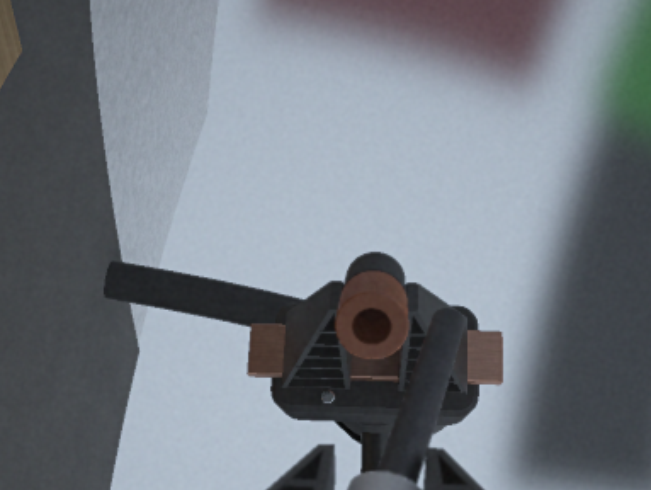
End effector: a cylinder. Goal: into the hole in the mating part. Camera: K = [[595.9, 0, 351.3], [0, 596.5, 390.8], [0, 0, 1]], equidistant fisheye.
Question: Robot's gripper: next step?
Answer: Tilt the cylinder's back end 17 degrees to the right and 15 degrees nearer to the camera, pivoting on its leading end. Move the cylinder 18 mm to the left and 1 mm further from the camera. Then push it straight in.

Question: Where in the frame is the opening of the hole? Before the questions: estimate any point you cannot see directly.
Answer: [371, 326]

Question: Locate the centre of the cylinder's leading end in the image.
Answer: [449, 319]

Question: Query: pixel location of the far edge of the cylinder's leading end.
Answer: [450, 330]

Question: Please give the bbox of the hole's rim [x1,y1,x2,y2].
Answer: [352, 308, 391, 344]

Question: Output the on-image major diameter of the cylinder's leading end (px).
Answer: 27

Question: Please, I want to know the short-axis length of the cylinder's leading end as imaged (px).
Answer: 21

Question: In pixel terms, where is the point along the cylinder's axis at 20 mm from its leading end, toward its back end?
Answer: [430, 378]

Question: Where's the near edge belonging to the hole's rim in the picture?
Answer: [369, 308]

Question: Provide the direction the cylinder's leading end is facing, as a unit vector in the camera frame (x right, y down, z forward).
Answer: [0.31, -0.68, 0.66]

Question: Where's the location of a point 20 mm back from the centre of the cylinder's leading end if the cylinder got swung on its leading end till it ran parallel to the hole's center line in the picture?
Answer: [457, 357]

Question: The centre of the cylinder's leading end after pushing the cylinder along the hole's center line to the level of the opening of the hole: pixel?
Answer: [448, 317]

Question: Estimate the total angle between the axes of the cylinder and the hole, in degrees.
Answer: 22
